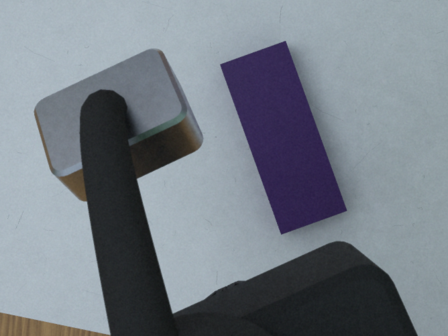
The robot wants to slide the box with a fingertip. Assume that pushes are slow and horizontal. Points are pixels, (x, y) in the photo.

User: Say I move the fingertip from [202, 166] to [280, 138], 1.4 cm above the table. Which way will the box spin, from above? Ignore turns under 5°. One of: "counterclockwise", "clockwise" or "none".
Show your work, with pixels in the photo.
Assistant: In the photo, it goes mostly right.
The center of mass is at [282, 138].
The push's line passes through the center of mass.
Pushing right, through the center of mass, slides it with almost no turn.
Answer: none
